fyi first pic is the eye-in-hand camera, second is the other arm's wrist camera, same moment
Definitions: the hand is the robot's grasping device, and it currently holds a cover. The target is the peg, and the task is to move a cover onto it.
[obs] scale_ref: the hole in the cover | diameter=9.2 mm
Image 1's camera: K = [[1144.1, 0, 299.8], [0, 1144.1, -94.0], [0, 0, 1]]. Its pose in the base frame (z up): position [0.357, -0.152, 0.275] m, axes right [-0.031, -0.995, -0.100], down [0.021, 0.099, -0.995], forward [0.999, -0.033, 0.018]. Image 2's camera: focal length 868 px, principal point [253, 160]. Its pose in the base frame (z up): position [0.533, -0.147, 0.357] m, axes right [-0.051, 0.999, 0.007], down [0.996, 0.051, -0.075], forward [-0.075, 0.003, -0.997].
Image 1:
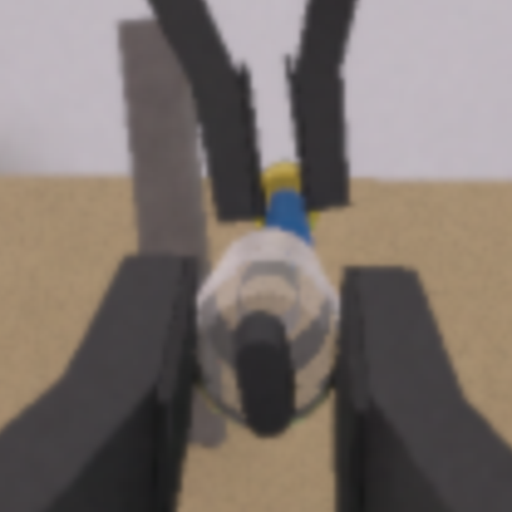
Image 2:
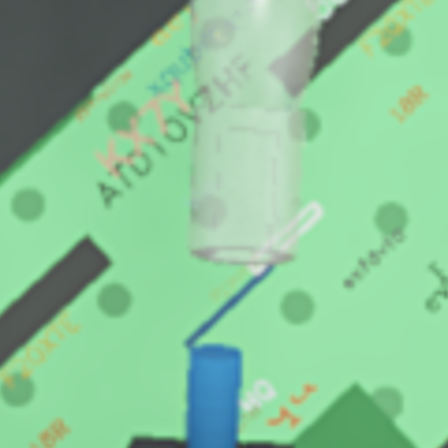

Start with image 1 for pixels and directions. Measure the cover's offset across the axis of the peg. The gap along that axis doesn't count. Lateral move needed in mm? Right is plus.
2.9 mm

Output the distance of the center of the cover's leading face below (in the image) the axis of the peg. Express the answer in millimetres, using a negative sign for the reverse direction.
4.4
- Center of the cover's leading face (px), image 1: [269, 285]
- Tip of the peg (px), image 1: [287, 244]
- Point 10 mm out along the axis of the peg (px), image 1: [288, 252]
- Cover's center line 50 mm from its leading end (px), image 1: [265, 357]
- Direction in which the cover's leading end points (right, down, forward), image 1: [-0.02, 0.16, 0.99]
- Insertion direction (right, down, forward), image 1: [-0.02, 0.16, 0.99]
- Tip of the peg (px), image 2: [216, 351]
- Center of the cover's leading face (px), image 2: [242, 255]
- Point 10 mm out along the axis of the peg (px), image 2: [219, 287]
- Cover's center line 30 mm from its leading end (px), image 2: [252, 64]
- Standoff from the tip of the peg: 14.5 mm
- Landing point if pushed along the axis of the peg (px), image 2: [237, 345]
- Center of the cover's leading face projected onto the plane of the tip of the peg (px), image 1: [270, 271]

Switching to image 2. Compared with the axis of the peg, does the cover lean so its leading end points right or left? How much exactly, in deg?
0°
